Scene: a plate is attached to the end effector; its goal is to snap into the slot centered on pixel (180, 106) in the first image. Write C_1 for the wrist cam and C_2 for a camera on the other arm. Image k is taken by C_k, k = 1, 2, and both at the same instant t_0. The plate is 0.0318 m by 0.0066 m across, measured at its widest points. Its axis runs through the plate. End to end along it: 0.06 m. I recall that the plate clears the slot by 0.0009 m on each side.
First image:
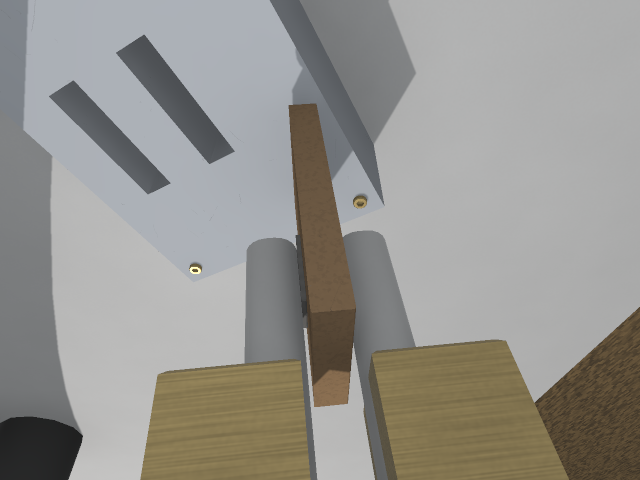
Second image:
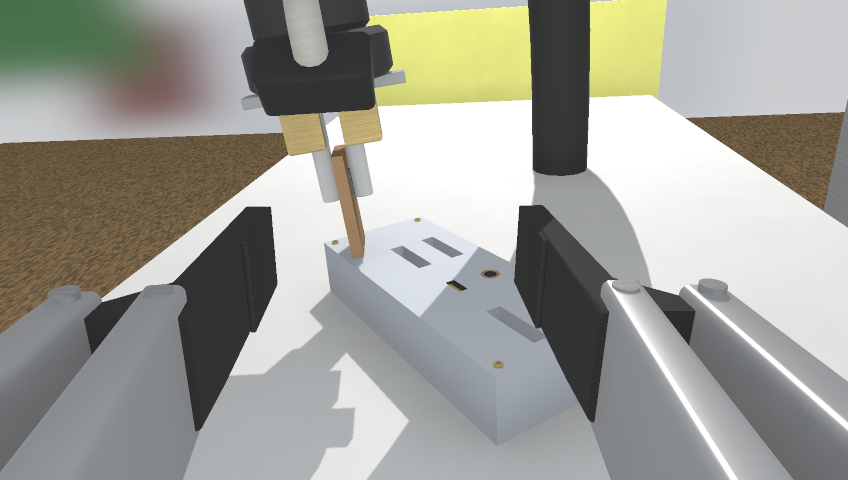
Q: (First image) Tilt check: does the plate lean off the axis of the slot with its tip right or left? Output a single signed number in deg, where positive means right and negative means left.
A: -6

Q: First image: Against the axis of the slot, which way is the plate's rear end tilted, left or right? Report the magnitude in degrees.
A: Right, 6°

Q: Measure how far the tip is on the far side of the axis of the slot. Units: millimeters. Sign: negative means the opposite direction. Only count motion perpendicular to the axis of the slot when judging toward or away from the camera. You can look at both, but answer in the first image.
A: 4.6

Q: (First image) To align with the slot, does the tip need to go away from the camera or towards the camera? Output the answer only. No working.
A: Towards

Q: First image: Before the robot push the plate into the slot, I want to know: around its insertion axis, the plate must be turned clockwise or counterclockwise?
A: Counterclockwise

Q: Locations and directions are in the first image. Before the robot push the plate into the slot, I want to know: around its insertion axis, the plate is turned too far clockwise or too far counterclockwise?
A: Too far clockwise
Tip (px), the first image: (304, 159)
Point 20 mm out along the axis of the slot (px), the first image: (159, 151)
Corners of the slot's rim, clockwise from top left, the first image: (115, 52), (144, 34), (235, 151), (209, 164)
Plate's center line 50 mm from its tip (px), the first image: (325, 317)
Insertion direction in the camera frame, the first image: [-0.01, -0.69, 0.72]
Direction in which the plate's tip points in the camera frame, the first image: [-0.10, -0.71, 0.70]
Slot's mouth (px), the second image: (410, 256)
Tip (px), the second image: (359, 247)
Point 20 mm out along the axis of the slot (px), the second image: (407, 224)
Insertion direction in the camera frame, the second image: [0.06, 0.92, 0.39]
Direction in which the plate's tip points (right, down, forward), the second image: [0.16, 0.92, 0.36]
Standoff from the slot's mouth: 1.9 mm
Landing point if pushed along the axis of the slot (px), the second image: (359, 250)
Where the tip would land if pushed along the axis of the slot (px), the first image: (304, 155)

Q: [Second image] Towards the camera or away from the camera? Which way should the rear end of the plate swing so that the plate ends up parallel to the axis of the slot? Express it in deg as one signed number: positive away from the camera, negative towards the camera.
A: -2

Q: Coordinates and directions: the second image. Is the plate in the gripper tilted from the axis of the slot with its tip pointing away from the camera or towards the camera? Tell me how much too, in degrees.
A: Towards, 2°
